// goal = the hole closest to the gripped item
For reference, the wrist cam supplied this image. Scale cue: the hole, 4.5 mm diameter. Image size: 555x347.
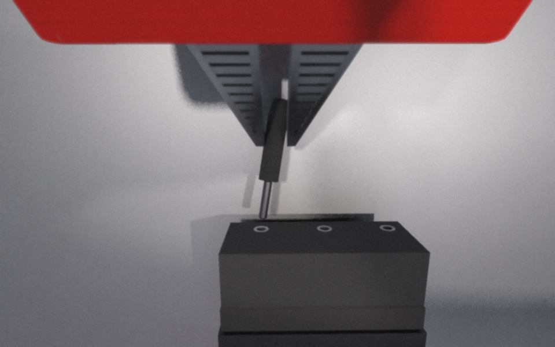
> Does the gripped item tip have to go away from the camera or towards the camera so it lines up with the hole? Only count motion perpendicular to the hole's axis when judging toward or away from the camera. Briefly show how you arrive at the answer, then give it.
Leading end at (262, 218), hole at (261, 229)
Gap along the axis ≈ 4.1 mm
Pushed straight in, it lands at (262, 226)
Its miss has a component of 2.6 px away from the camera
Scale that way ≈ 0.83 px/mm
Offset = 2.6 / 0.83 = 3.1 mm
Answer: towards

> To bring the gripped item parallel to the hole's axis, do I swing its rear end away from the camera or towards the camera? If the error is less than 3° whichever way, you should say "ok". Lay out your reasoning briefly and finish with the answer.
If it were straight, the gripped item would be seen about 69° from end-on
It's seen about 76° from end-on
Its rear end leans 76 - 69 = 7° away from the camera, so its leading end points towards the camera
Answer: towards

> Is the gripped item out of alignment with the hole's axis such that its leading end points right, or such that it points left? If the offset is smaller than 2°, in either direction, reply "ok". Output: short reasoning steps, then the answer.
Leading end at (262, 218)
50 mm back along its center line: (278, 111)
If it were straight, that would be at (260, 109)
The difference has a component of 18.5 px right
At about 2.26 px/mm, that's 18.5 / 2.26 = 8.2 mm
Its rear end leans asin(8.2 / 50) = 9° that way, so its leading end points left
Answer: left

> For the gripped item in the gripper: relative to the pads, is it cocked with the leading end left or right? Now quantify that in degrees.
left, 9°

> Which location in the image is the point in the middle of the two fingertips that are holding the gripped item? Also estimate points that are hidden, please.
(275, 137)

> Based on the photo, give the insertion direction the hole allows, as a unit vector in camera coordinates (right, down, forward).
[0.00, 0.97, 0.23]

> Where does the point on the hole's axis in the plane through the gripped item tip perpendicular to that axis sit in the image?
(261, 220)

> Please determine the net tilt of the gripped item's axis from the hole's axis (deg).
12°
